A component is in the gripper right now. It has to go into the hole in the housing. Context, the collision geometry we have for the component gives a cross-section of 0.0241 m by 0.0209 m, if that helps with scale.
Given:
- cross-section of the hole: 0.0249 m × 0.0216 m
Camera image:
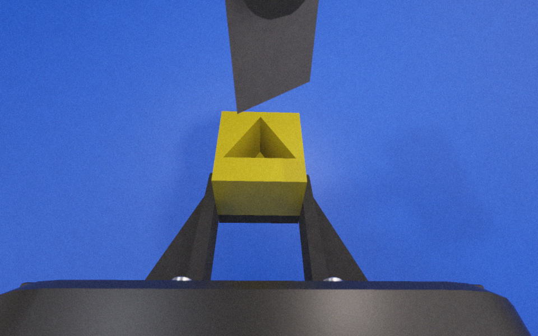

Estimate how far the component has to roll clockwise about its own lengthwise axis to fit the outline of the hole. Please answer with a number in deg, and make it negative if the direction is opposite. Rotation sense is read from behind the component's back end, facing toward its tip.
36

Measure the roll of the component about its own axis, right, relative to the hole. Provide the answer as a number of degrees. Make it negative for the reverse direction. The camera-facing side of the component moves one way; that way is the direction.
36

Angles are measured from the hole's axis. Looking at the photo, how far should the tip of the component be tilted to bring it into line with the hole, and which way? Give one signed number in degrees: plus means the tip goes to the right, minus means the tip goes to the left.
-2°

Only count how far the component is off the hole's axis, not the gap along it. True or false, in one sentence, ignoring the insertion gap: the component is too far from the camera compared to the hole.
False, it is not too far from the camera.

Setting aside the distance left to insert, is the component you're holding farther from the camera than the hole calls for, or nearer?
Nearer
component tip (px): [260, 85]
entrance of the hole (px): [260, 142]
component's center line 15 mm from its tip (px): [258, 30]
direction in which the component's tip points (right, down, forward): [0.01, 0.66, 0.75]
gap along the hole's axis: 27.2 mm
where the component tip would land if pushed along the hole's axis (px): [259, 152]
